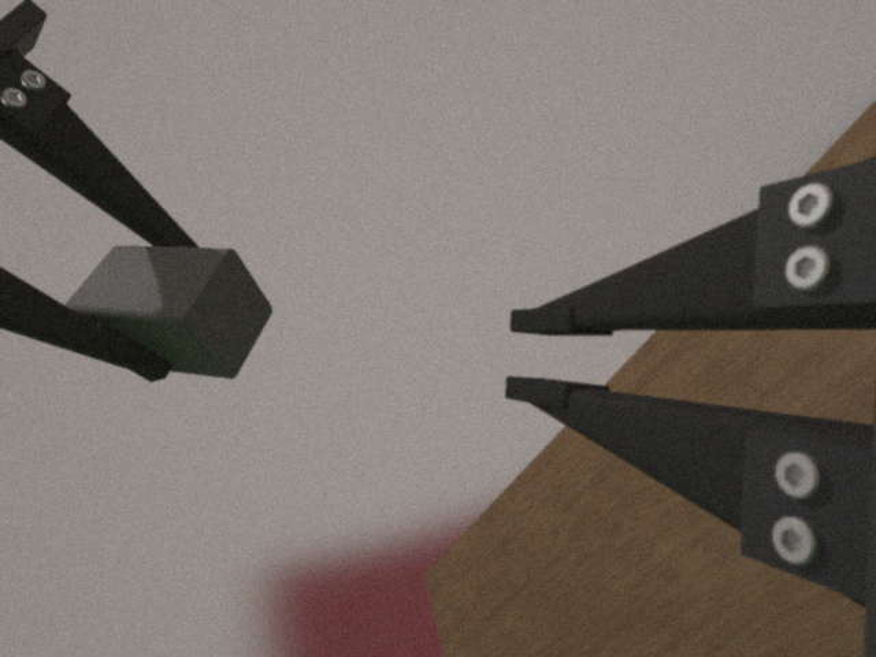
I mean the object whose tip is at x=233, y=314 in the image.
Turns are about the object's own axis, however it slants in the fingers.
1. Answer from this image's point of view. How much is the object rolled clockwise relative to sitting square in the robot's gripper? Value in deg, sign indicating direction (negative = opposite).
+4.5
